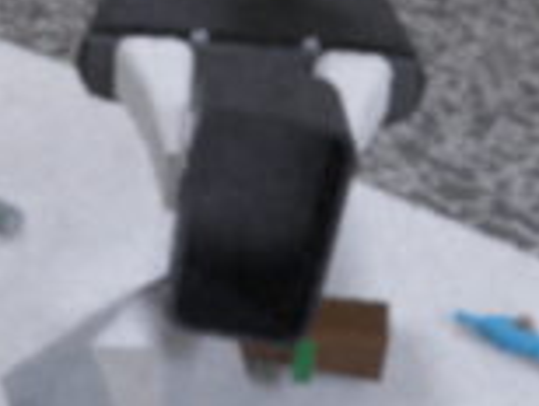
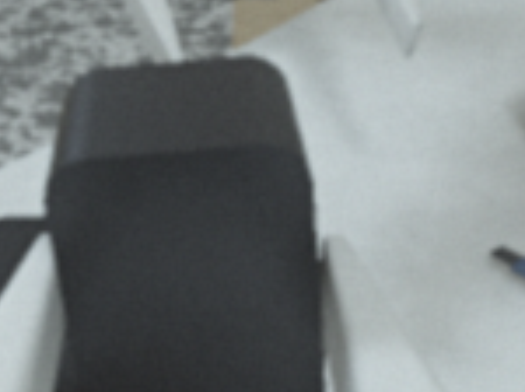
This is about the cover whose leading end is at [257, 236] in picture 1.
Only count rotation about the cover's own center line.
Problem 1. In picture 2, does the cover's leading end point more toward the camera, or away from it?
Away
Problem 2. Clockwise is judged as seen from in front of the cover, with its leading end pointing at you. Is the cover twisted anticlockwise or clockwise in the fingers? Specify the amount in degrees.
5° clockwise
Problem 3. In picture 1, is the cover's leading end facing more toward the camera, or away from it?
Toward
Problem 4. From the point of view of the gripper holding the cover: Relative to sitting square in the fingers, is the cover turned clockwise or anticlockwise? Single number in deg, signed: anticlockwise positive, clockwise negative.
5
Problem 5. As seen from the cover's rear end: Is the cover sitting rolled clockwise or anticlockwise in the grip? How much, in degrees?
5° anticlockwise
